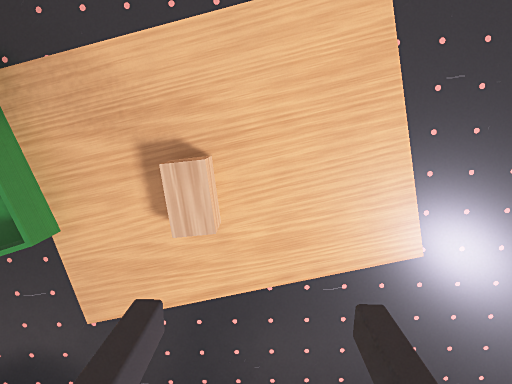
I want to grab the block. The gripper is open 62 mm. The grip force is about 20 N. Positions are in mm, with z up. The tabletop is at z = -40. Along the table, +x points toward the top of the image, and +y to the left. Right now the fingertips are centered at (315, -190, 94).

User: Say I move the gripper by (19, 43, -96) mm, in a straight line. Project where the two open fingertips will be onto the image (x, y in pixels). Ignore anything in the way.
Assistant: (144, 193) and (241, 195)

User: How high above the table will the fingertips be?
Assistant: 37 mm

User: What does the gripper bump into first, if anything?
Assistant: Nothing
